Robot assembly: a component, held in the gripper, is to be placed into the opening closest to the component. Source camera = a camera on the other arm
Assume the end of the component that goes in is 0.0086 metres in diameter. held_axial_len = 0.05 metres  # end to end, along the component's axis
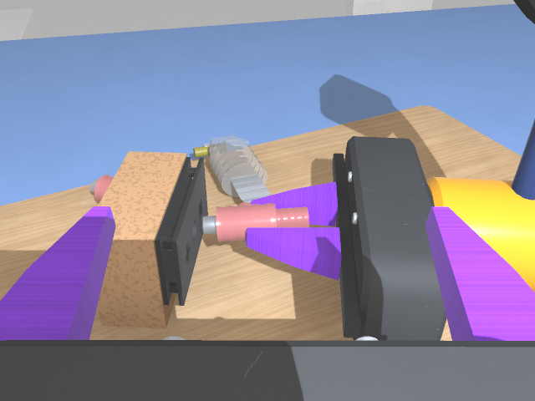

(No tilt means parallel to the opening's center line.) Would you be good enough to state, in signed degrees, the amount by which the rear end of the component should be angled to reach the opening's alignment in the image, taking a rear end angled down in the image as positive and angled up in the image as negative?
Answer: +5.8°

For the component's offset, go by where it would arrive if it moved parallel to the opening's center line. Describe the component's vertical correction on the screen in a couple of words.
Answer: Move it down

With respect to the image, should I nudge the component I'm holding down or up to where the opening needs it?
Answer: down
